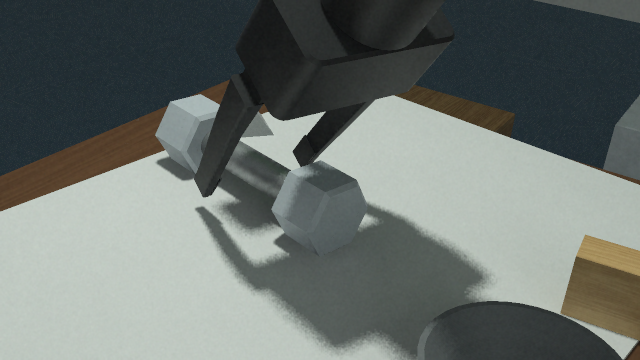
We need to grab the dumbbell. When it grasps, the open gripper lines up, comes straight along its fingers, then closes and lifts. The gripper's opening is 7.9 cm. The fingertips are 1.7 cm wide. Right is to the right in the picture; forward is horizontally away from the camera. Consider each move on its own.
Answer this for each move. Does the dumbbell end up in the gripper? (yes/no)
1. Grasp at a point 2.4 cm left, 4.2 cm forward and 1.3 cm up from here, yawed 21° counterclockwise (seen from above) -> no
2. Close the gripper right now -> yes
